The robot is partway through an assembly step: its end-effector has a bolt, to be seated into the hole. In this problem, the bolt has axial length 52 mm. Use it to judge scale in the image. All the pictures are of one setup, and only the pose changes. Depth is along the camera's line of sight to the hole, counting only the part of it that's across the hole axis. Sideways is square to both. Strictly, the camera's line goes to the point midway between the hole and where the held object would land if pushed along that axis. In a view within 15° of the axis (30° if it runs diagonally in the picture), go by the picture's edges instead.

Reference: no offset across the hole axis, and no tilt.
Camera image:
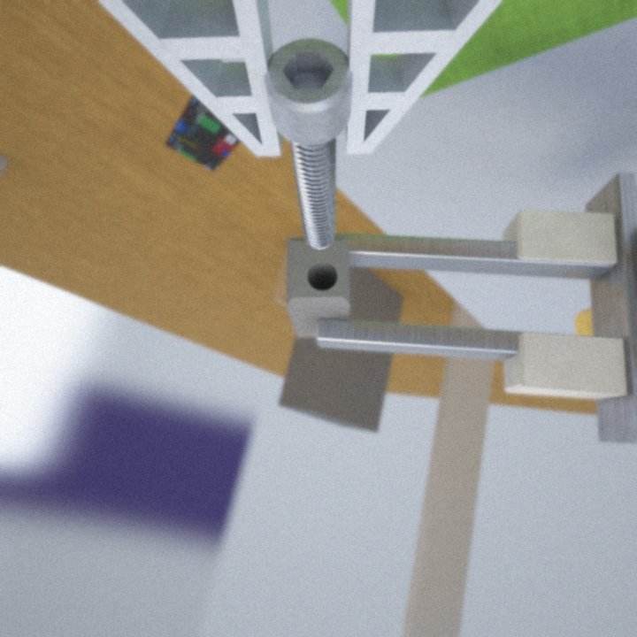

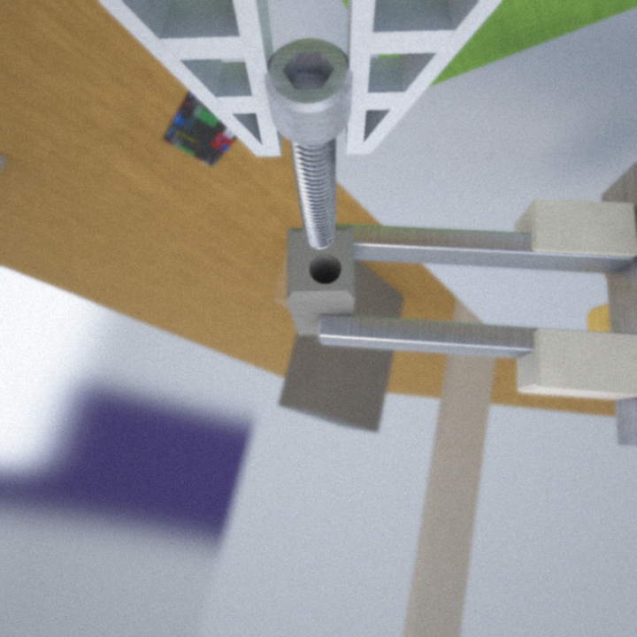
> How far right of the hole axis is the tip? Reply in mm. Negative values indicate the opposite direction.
-1.0
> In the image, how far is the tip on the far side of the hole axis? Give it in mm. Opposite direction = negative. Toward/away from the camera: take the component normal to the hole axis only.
0.9
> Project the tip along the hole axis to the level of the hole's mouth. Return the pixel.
(321, 266)

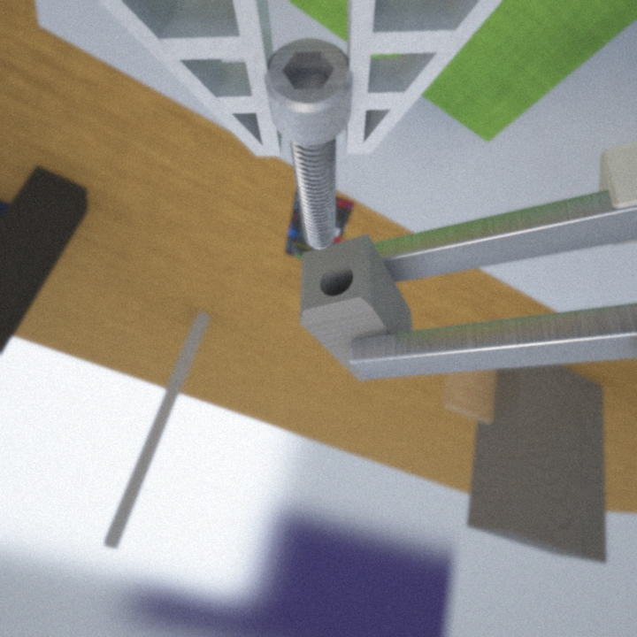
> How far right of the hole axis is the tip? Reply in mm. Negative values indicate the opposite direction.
3.3
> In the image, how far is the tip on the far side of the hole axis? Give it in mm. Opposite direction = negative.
5.7
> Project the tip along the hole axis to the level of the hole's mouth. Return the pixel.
(336, 260)

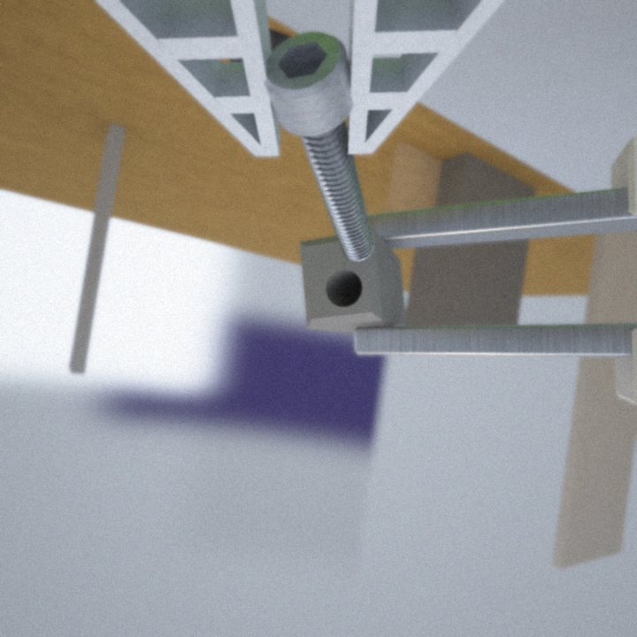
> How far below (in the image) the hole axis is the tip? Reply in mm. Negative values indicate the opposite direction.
-10.3
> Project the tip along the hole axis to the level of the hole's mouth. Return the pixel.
(360, 250)
